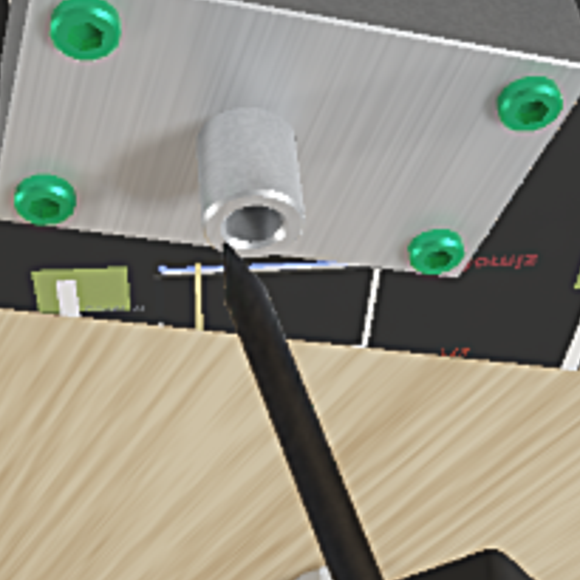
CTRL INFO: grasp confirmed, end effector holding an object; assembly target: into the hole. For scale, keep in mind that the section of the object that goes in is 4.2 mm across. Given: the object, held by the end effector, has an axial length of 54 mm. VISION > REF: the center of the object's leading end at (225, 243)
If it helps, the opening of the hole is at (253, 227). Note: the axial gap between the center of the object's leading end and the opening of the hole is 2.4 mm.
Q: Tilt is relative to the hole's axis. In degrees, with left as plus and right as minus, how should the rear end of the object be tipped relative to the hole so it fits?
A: +14°

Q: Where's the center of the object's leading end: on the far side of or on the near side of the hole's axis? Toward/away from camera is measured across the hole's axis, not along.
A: near side

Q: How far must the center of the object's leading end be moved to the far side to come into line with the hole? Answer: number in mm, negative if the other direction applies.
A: 0.8

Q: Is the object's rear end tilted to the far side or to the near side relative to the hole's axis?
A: far side

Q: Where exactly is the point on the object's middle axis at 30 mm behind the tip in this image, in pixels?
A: (332, 516)

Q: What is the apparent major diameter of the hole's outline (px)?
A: 58 px

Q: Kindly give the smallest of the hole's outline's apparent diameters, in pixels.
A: 37 px

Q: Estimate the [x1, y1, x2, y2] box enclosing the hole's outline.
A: [225, 208, 282, 246]

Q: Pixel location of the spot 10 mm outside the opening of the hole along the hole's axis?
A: (261, 307)

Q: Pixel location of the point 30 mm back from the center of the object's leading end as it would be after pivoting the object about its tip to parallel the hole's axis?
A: (246, 518)

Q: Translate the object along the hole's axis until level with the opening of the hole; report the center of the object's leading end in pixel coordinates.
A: (223, 225)
